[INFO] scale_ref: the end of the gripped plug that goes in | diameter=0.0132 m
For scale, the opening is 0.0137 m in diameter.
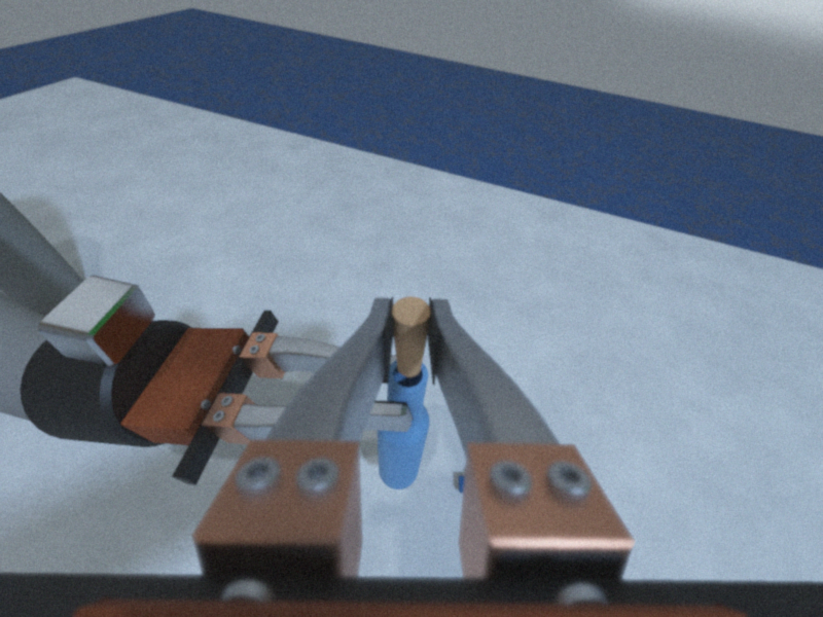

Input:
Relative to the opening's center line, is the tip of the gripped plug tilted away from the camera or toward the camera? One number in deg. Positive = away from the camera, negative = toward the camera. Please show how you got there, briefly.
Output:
Tip at (409, 366)
30 mm back along its center line: (410, 325)
If it were straight, that would be at (413, 325)
The difference has a component of 0.1 px away from the camera
At about 2.05 px/mm, that's 0.1 / 2.05 = 0.0 mm
Its back end leans asin(0.0 / 30) = 0° that way
Answer: 0
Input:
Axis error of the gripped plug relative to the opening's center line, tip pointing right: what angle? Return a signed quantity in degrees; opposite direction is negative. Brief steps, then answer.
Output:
Tip at (409, 366)
30 mm back along its center line: (410, 325)
If it were straight, that would be at (413, 325)
The difference has a component of 2.9 px left
At about 2.6 px/mm, that's 2.9 / 2.6 = 1.1 mm
Its back end leans asin(1.1 / 30) = 2° that way, so its tip points right
Answer: 2
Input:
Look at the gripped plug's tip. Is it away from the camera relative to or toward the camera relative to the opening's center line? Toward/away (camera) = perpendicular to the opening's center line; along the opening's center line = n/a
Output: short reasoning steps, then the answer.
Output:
Tip at (409, 366), opening at (407, 374)
Gap along the axis ≈ 5.0 mm
Pushed straight in, it lands at (408, 372)
Its miss has a component of 1.8 px away from the camera
Scale that way ≈ 1.91 px/mm
Offset = 1.8 / 1.91 = 0.9 mm
Answer: away
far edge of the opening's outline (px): (409, 361)
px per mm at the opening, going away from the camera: 1.9
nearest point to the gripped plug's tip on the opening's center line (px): (408, 368)
